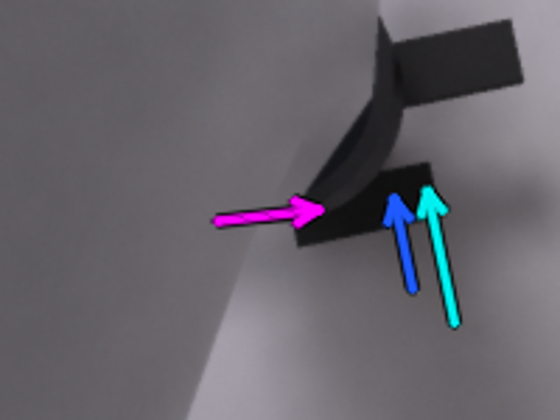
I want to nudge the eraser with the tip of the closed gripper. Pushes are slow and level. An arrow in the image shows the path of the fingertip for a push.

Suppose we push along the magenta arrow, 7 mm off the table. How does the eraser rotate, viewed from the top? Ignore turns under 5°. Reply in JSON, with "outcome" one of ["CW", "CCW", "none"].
{"outcome": "none"}
